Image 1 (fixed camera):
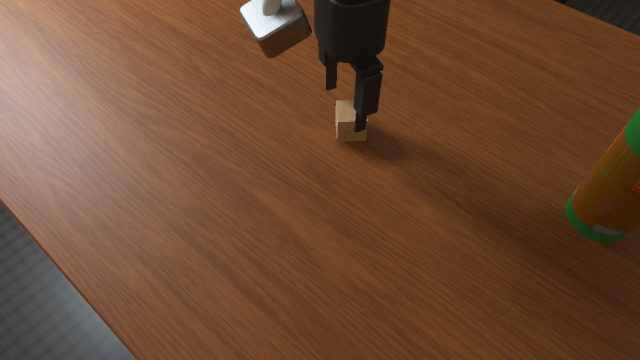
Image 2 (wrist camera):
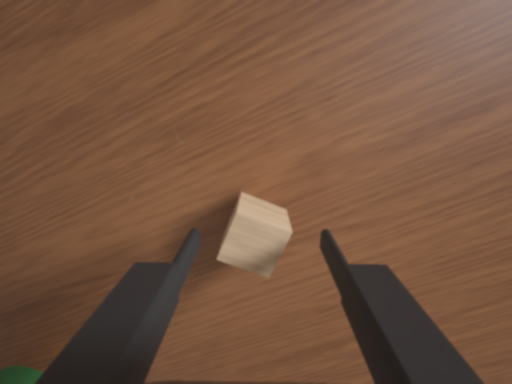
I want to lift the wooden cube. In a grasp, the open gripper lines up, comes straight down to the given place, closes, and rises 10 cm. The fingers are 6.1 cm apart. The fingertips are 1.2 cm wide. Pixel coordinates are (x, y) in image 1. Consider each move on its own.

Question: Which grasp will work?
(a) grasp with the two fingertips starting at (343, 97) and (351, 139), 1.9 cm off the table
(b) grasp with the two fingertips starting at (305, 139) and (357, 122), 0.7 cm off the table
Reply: (a)

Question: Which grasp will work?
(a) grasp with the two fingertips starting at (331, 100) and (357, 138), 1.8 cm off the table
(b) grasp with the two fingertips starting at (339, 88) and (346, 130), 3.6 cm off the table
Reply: (a)

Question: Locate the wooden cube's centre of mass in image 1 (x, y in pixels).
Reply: (350, 120)

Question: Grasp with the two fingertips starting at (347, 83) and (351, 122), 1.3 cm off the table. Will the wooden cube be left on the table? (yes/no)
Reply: yes

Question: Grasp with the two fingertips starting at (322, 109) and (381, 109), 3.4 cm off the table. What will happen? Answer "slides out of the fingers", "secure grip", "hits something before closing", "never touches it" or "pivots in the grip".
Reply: never touches it

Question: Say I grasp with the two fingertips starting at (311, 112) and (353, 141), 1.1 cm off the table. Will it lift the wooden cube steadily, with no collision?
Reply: No

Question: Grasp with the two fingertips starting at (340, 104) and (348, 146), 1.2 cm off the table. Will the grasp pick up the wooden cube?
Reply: Yes

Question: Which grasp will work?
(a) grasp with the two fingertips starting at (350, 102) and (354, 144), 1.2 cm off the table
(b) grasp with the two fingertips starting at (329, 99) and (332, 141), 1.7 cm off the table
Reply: (a)

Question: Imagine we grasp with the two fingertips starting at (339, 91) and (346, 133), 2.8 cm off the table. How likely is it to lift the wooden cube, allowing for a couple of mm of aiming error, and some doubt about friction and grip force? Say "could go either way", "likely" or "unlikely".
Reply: could go either way
